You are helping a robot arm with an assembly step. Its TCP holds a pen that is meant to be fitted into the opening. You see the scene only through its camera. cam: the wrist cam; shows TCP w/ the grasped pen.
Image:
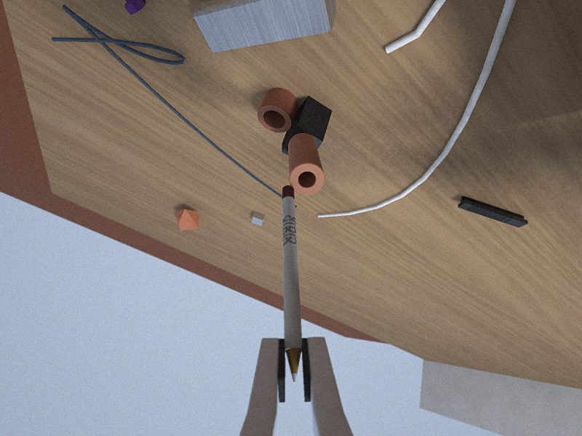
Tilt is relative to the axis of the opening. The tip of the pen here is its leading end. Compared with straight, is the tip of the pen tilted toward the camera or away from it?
The tip is tilted 14.2° toward the camera.
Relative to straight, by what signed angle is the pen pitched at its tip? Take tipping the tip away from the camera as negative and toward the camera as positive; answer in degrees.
+14.2°
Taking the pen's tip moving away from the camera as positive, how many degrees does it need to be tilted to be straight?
14.2°
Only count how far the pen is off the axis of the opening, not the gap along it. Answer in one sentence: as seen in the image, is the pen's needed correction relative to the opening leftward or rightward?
Its needed correction is rightward.
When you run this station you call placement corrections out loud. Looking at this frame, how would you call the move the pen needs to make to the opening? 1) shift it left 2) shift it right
2
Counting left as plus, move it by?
-11.7 mm
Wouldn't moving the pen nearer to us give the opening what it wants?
Yes
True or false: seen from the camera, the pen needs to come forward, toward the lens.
True
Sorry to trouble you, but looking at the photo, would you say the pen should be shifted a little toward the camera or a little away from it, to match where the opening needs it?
toward
